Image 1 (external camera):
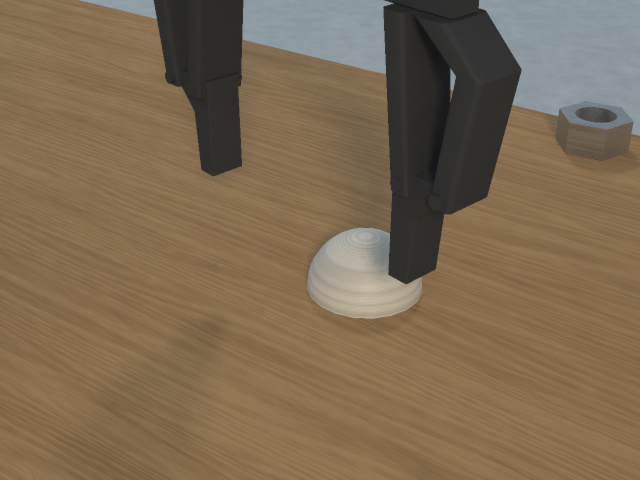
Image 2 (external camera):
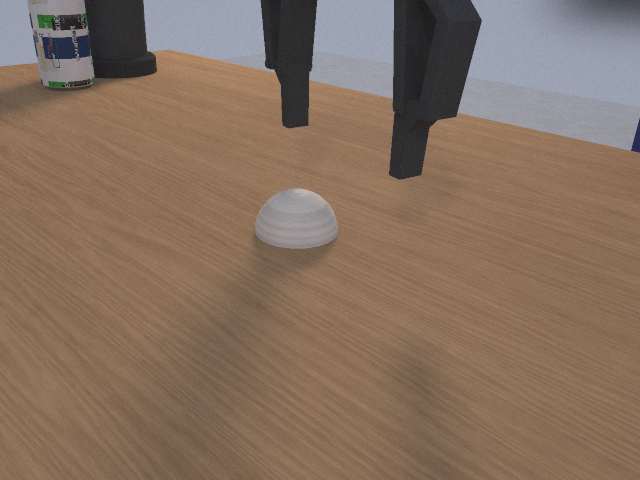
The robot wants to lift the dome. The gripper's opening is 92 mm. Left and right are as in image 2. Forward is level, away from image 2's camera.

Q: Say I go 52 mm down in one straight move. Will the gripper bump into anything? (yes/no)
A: yes
